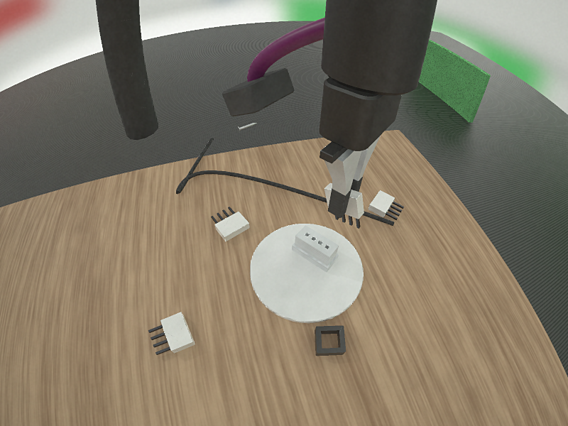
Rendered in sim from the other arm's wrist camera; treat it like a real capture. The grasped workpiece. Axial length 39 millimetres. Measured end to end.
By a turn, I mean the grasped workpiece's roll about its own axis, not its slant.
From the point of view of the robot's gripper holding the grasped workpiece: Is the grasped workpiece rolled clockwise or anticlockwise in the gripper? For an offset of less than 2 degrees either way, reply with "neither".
Clockwise
